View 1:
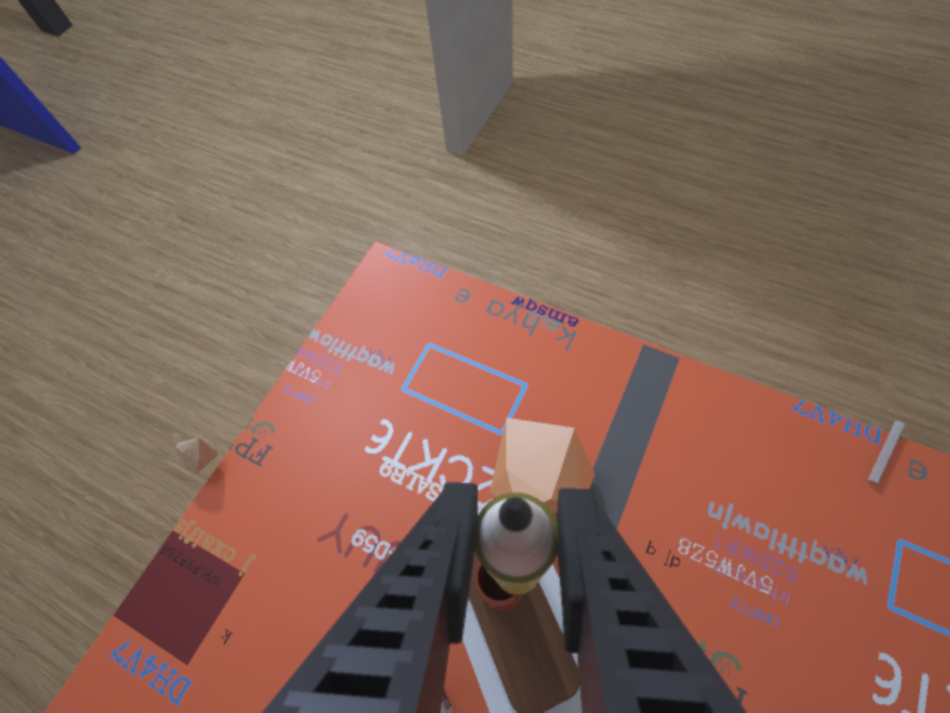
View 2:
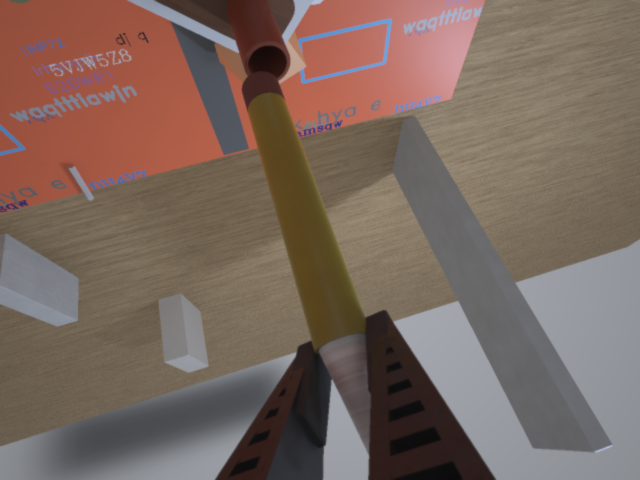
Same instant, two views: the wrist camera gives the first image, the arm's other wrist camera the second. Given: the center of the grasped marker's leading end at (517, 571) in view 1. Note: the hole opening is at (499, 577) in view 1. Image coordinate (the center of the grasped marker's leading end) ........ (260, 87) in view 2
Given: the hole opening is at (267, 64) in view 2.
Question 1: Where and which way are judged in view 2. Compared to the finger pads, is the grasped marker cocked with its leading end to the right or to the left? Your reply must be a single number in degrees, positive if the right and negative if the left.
0

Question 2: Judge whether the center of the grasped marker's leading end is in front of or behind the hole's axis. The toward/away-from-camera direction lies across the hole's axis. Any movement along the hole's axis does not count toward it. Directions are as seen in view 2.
behind

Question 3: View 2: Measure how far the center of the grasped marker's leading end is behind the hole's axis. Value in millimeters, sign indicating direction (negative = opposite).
3.5

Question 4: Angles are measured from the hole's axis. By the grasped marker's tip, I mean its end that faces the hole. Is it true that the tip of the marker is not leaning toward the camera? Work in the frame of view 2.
Yes

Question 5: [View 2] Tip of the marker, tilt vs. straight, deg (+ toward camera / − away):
-2°

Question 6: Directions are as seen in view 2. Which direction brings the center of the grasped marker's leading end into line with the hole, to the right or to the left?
right

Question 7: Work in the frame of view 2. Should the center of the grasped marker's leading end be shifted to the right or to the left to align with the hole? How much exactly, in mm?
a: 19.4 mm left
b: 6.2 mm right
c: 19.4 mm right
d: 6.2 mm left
b

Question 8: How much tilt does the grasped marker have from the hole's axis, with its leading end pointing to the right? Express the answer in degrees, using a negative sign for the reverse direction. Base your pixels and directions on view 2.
0
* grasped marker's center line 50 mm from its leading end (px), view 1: (517, 561)
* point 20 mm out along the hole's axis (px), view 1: (497, 572)
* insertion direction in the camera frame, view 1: [0.06, 0.45, 0.89]
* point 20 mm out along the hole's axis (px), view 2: (278, 94)
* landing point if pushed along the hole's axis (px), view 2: (256, 75)
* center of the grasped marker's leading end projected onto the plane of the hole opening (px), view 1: (517, 573)

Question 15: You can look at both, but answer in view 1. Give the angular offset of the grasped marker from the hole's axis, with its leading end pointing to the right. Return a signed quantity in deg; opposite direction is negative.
0

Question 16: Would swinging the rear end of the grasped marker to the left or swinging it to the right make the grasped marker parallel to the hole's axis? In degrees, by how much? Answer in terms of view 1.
0 degrees

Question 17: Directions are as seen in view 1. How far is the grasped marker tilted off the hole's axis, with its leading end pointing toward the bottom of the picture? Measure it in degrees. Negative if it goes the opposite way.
-2
